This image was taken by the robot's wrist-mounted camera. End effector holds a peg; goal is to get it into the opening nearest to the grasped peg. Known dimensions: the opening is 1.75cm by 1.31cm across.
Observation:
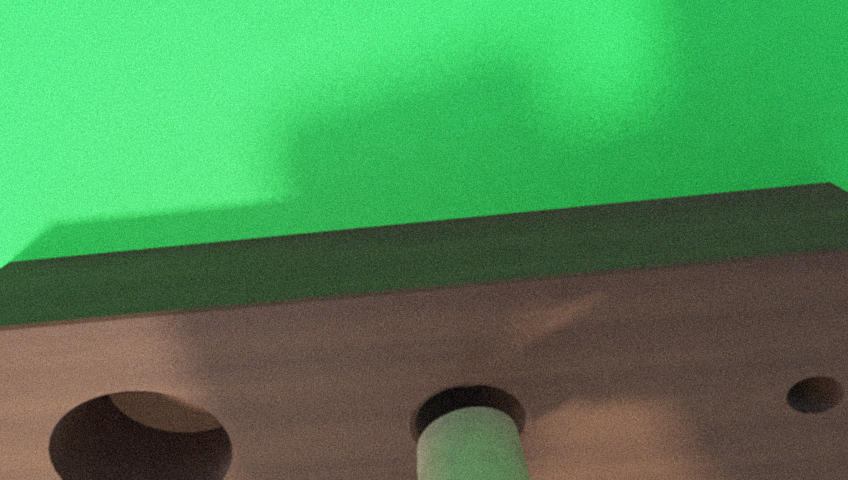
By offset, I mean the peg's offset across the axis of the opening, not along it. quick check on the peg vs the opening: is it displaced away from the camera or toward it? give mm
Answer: toward the camera, 0.8 mm
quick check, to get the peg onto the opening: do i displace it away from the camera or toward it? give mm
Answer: away from the camera, 0.8 mm
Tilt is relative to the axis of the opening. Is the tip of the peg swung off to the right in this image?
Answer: No.
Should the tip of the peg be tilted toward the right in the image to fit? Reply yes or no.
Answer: yes
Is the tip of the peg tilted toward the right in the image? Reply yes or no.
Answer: no
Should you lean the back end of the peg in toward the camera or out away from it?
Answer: away
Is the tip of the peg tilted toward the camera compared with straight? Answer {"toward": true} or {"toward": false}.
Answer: {"toward": false}
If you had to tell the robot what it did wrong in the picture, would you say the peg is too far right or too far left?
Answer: I'd say it's too far left.
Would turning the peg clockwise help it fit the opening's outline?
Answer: Yes.
